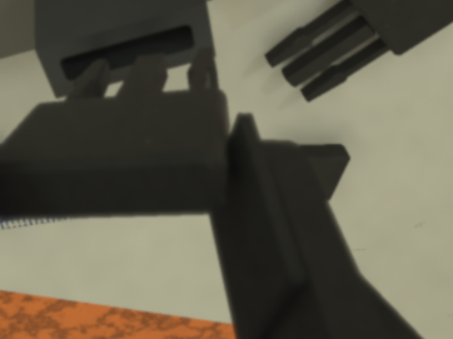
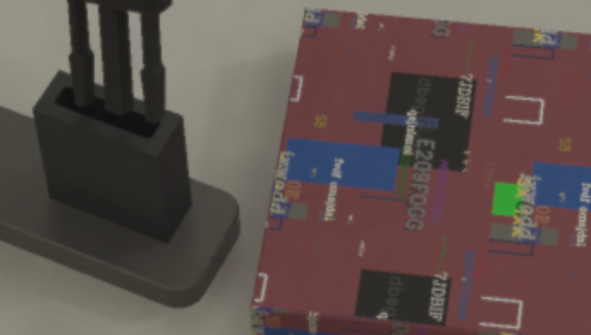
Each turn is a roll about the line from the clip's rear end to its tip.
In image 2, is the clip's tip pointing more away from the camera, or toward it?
Away
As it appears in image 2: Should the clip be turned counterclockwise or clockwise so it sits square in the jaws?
Clockwise
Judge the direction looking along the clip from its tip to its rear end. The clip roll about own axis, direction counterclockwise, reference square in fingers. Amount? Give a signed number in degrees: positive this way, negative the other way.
-14
